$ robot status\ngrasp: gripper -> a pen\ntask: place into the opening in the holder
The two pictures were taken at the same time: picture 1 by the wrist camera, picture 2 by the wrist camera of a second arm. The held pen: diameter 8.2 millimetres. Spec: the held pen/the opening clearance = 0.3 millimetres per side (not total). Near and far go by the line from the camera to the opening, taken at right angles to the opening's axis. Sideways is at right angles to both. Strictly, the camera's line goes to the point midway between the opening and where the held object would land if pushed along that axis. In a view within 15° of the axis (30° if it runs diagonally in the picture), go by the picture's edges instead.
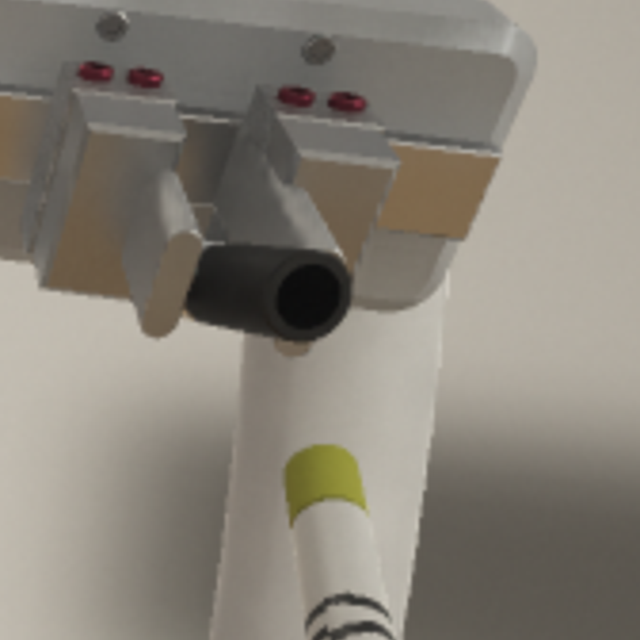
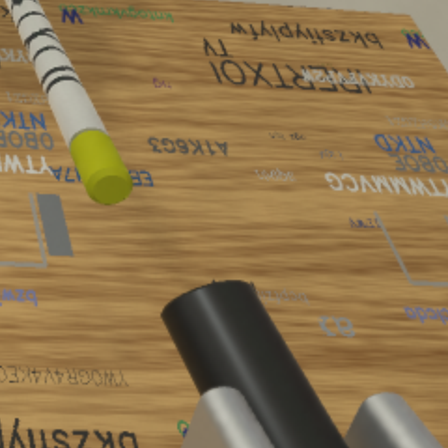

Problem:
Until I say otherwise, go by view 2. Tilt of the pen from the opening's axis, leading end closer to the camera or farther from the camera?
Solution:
closer

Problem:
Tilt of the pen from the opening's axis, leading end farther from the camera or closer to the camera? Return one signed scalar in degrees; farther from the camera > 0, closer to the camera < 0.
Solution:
-28

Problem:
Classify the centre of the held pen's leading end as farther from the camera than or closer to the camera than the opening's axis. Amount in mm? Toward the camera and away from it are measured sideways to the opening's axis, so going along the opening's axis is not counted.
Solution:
farther, 20.4 mm

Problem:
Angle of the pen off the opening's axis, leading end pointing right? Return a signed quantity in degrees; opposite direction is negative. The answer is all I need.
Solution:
-1

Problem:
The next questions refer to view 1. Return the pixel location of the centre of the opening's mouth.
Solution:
(308, 296)

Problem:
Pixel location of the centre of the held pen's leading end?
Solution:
(320, 469)

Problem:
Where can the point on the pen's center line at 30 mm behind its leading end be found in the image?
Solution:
(344, 610)

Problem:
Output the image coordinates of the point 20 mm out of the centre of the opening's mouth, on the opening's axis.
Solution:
(390, 308)

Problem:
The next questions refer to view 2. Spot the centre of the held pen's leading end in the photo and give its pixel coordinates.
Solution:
(111, 189)

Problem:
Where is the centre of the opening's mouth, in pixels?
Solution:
(204, 299)

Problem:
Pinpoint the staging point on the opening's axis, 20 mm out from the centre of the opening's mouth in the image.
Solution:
(133, 169)

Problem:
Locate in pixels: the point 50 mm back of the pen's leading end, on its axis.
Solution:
(49, 60)

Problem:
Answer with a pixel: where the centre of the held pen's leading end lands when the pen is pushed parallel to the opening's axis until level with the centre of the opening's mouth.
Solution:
(191, 346)

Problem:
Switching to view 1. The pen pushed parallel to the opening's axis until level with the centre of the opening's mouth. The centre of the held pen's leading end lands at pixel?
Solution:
(220, 434)
